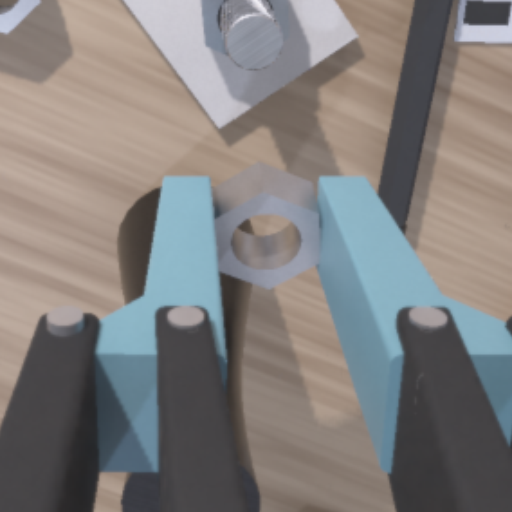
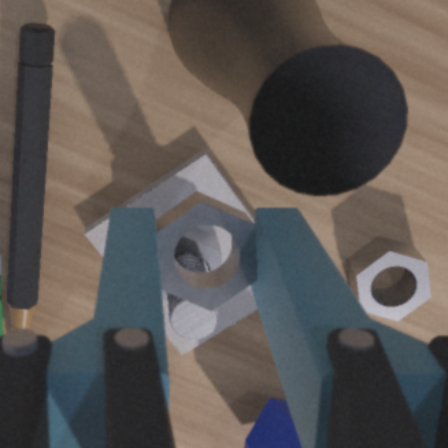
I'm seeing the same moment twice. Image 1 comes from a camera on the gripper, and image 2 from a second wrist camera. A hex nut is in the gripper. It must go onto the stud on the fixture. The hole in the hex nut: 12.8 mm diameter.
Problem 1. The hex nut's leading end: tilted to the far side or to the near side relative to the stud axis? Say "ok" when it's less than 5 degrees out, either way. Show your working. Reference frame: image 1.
Leading end at [261, 209]
10 mm back along its center line: [266, 241]
If it were straight, that would be at [267, 233]
The difference has a component of 8.5 px to the far side
At about 4.97 px/mm, that's 8.5 / 4.97 = 1.7 mm
Its tail end leans asin(1.7 / 10) = 10° that way, so its leading end points to the near side
Answer: near side
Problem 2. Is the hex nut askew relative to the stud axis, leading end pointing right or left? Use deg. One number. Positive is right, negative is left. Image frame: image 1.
4
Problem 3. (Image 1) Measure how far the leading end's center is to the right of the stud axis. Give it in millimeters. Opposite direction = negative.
-7.0
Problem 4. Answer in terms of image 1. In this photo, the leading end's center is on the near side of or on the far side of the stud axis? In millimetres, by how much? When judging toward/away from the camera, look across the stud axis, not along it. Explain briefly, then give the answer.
Image 1: leading end at [261, 209], stud at [254, 42]
Image 2: leading end at [201, 243], stud at [194, 319]
Let g be the gap along the axis, d the offset away from image 1's camera, and s the offset to the right in image 1
s ≈ -7.0 mm
In image 1 it looks 30.3 mm out along the axis: 0.26 g + 0.96 d + 0.08 s = 30.3
In image 2 it looks -15.1 mm out along the axis: 0.53 g - 0.85 d + 0.09 s = -15.1
Solving: g = 16.9 mm, d = 27.6 mm
Answer: far side, 27.6 mm
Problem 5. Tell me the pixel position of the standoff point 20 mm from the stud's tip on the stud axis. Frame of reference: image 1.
[264, 70]
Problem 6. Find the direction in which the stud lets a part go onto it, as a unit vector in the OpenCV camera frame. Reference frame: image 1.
[0.01, -0.34, 0.94]
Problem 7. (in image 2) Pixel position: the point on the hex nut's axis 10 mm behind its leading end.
[206, 256]
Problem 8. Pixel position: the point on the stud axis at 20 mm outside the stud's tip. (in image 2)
[202, 369]
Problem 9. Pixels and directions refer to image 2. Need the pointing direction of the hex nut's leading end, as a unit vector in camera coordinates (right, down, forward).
[0.00, -0.16, 0.99]
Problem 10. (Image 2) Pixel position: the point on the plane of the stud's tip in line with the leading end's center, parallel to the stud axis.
[194, 210]
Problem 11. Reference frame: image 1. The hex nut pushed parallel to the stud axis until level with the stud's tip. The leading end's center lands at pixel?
[254, 174]
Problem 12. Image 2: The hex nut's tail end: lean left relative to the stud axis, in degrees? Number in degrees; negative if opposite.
-3
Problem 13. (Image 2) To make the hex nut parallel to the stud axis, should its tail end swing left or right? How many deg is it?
left, 3 degrees
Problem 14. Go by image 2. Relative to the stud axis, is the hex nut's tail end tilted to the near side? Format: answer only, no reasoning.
yes
